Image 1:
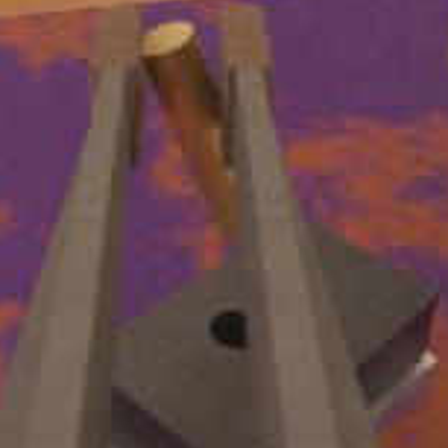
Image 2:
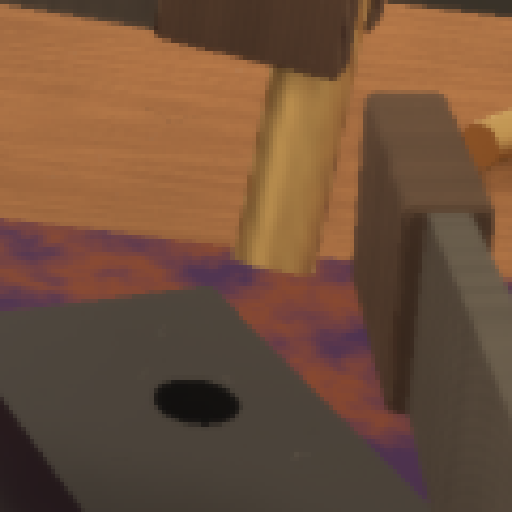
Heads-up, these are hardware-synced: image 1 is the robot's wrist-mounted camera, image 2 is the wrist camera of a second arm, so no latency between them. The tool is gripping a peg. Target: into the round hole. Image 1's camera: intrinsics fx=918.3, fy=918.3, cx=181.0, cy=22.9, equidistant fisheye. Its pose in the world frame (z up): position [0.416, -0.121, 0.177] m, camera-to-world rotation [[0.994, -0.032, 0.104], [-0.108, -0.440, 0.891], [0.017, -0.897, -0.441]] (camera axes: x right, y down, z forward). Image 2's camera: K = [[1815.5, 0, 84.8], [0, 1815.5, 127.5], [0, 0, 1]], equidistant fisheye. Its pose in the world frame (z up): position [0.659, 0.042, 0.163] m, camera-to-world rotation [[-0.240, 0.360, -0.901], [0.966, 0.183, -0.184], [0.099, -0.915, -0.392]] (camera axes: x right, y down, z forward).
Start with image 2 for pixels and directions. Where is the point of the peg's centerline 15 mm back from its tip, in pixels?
[296, 153]
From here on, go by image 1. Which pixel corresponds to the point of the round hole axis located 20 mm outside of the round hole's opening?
[243, 260]
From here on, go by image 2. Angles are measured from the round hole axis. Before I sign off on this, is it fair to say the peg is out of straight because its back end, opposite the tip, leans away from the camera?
Yes
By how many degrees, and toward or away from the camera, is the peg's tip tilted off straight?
20.8 degrees, toward the camera.
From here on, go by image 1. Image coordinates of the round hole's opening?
[237, 328]
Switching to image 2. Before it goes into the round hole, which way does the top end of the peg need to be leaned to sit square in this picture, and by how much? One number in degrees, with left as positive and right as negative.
2.9°
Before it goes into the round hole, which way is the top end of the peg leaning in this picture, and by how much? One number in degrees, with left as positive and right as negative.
-2.9°
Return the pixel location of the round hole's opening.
[196, 401]
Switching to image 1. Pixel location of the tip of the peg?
[243, 224]
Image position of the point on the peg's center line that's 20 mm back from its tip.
[212, 151]
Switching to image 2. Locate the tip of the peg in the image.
[273, 265]
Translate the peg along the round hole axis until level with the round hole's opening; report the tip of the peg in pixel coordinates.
[248, 416]
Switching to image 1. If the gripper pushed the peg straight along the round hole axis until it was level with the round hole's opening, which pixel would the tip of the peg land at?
[237, 305]
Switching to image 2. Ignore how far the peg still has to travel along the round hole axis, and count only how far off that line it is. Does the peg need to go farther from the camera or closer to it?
Farther from the camera, by 1.8 mm.
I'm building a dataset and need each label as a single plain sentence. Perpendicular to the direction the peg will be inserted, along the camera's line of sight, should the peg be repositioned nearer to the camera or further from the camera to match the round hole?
It should be repositioned further from the camera.
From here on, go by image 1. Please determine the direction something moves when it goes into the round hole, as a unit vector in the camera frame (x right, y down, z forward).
[-0.02, 0.90, 0.44]
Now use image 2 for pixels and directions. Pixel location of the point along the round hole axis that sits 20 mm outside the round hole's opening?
[215, 273]
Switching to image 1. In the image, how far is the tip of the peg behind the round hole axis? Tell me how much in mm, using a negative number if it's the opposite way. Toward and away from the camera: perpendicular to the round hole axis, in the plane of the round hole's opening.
7.5
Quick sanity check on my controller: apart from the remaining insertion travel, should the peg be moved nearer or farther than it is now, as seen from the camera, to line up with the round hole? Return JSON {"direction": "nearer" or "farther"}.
{"direction": "nearer"}
